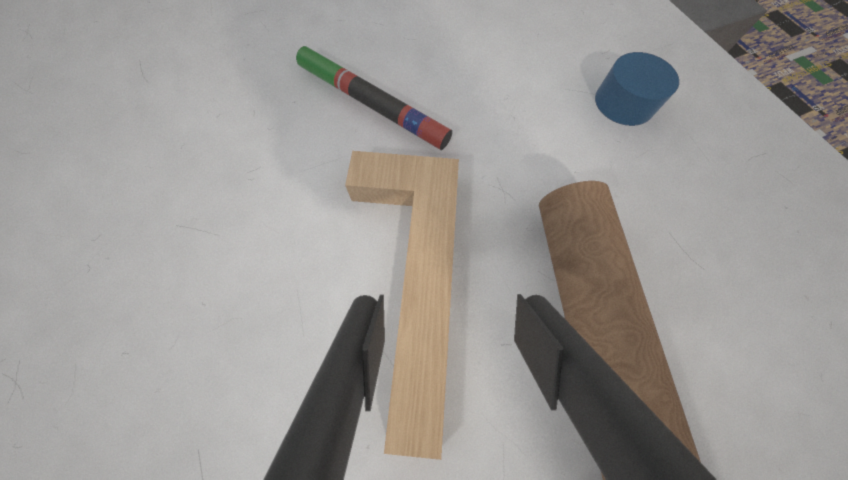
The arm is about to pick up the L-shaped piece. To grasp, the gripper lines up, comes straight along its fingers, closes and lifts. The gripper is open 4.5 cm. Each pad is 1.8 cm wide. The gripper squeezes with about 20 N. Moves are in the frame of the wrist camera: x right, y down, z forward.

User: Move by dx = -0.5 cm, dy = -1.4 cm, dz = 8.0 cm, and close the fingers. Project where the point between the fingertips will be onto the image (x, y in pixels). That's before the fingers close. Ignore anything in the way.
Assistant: (430, 260)

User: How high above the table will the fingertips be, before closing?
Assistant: 1.2 cm

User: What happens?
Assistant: It's held firmly, and lifts cleanly.
